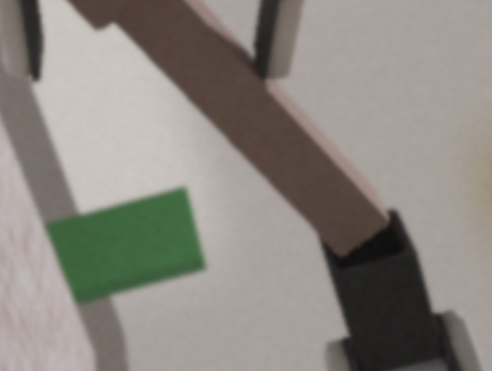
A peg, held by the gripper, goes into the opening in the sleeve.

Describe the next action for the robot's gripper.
Tilt the peg's back end 23° to the right, pivoting on its tip. Move the peg 1.6 mm nearer to the camera. Then push it straight in.
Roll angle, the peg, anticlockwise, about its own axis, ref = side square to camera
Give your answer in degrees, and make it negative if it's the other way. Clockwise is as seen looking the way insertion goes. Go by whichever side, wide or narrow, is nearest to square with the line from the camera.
-13
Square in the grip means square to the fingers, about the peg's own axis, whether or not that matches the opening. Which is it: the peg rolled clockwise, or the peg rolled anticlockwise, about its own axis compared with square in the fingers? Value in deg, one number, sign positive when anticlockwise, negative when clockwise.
0
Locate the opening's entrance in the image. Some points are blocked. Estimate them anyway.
(364,240)
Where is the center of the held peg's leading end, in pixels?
(359,224)
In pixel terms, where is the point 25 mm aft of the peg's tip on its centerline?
(266,124)
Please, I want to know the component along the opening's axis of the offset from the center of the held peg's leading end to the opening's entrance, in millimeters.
2.4
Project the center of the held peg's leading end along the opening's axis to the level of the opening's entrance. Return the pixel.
(363,235)
